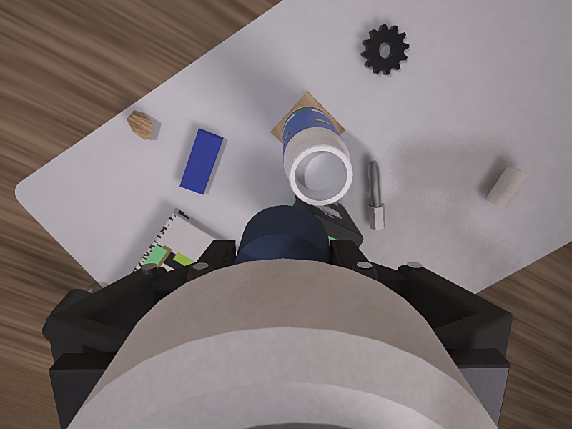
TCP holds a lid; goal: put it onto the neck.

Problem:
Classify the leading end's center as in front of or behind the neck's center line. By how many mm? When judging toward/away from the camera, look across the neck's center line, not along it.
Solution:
Behind, 14.0 mm

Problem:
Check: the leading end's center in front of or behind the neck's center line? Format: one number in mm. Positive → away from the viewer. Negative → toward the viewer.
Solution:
14.0

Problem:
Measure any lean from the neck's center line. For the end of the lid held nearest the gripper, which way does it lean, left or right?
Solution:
left

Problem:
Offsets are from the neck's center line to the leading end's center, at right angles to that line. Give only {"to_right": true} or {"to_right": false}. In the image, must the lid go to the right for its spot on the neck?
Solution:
{"to_right": true}

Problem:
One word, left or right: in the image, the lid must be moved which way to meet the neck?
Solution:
right

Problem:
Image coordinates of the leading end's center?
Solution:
(285, 243)

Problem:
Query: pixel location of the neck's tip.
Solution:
(320, 176)

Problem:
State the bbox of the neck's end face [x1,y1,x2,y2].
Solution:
[290, 146, 351, 204]

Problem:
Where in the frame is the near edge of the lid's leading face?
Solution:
(278, 205)

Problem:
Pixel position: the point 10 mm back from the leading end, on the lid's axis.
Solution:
(284, 257)

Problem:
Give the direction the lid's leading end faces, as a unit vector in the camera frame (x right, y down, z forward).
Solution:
[0.05, -0.48, 0.87]

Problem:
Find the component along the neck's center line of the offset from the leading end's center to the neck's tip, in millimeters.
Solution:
35.7 mm

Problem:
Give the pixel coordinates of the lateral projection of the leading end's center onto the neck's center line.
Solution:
(329, 205)

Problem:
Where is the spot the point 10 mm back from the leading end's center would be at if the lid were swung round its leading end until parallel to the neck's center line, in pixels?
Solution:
(285, 255)

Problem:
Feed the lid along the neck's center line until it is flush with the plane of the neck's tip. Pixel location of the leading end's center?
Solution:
(284, 208)

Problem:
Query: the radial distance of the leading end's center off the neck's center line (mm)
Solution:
24.1 mm
